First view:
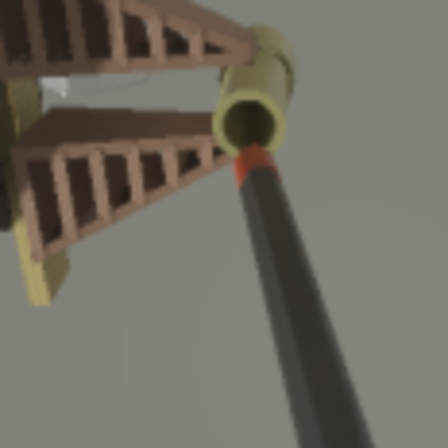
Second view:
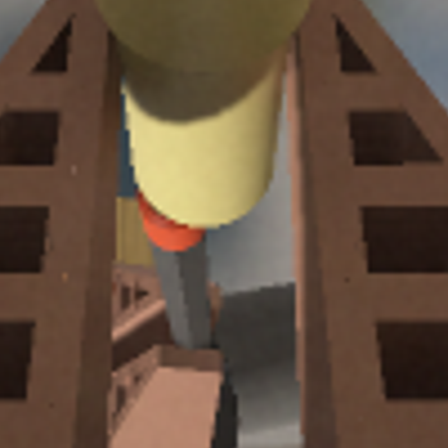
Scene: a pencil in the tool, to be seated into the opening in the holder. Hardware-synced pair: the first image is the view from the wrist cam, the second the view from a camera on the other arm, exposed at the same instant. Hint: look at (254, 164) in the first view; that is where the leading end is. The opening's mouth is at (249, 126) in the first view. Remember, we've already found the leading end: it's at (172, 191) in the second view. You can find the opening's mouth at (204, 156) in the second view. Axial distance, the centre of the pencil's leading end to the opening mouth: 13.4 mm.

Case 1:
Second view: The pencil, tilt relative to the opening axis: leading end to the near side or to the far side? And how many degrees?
near side, 8°

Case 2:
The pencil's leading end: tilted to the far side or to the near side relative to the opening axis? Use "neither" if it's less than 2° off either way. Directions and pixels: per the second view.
near side

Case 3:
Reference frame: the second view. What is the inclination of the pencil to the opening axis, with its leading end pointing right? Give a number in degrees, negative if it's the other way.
-1

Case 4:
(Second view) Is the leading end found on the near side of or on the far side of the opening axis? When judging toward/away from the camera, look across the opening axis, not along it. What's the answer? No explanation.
far side

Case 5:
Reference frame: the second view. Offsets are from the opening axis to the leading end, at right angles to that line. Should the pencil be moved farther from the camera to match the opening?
No
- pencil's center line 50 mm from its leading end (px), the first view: (283, 263)
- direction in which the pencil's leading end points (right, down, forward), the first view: [-0.18, -0.49, 0.85]
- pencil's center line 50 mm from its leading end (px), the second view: (184, 271)
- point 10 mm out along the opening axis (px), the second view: (204, 192)
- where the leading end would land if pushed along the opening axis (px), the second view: (169, 143)
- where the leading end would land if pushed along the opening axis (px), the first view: (257, 143)

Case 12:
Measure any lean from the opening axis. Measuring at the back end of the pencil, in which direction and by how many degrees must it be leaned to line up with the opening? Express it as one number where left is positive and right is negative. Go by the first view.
+8°

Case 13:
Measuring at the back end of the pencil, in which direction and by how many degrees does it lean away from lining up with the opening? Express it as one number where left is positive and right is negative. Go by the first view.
-8°
